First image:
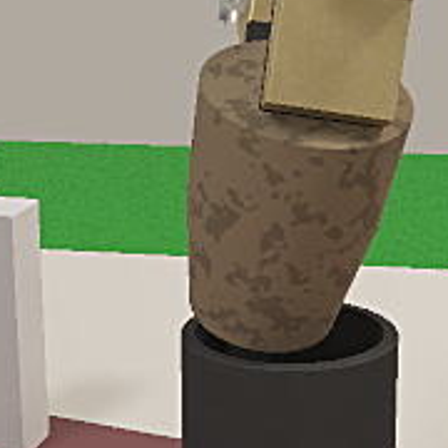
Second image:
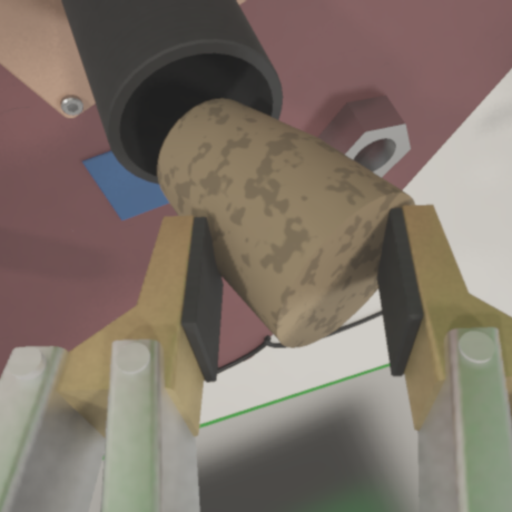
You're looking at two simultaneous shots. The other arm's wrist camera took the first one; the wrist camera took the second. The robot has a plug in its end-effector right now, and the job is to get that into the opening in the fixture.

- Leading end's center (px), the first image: [261, 305]
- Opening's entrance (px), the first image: [288, 330]
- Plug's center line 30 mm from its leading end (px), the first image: [290, 166]
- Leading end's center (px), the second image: [208, 156]
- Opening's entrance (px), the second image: [199, 124]
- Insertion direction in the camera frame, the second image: [-0.37, -0.84, 0.39]
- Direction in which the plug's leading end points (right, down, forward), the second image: [-0.65, -0.63, 0.43]
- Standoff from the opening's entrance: 4.8 mm
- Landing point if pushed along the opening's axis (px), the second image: [202, 141]
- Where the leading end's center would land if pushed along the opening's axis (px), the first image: [261, 330]
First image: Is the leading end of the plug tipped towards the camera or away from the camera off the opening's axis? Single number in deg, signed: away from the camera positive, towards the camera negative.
+18
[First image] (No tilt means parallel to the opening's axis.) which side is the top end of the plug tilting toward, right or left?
right
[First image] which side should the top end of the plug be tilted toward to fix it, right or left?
left
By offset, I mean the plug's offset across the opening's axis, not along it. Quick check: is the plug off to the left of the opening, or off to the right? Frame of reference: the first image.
It's off to the left.
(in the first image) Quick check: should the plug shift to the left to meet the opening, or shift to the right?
It should shift to the right.
